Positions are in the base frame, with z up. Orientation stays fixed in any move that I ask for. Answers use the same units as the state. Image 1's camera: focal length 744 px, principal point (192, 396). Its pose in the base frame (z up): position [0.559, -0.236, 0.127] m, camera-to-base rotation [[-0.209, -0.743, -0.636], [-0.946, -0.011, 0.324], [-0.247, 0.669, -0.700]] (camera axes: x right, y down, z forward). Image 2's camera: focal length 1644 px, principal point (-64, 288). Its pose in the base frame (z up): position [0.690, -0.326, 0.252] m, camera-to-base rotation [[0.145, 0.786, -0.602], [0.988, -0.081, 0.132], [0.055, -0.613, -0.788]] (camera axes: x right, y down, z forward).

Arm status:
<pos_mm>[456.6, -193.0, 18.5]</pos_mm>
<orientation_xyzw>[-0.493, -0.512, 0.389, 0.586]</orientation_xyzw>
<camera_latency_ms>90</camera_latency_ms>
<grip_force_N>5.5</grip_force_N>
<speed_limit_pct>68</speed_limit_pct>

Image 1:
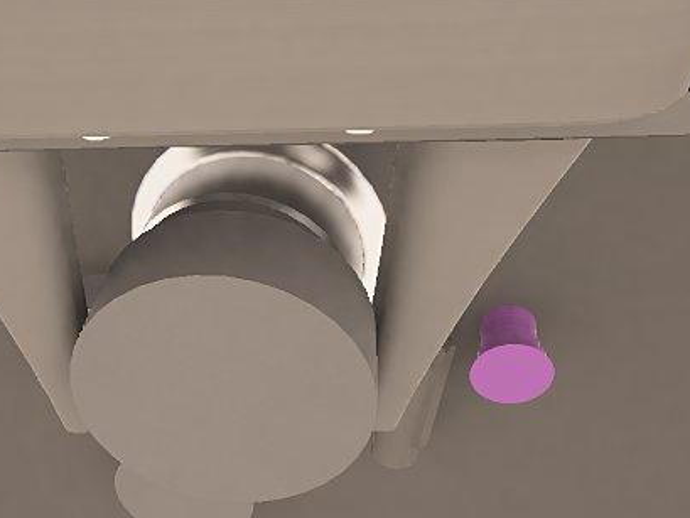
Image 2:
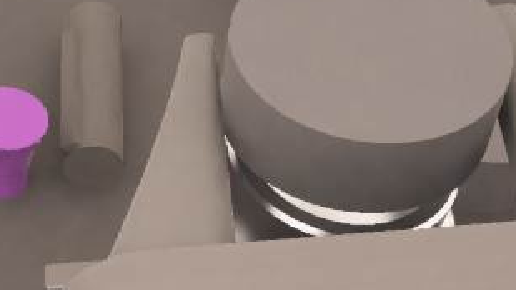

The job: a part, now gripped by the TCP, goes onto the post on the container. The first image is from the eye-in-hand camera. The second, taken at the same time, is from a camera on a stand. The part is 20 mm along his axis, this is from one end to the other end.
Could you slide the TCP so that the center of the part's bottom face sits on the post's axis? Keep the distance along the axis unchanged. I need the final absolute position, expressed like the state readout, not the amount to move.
[454.8, -190.7, 18.5]

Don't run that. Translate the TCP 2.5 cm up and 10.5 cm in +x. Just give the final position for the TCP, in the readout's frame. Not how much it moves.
[561.6, -193.0, 43.5]
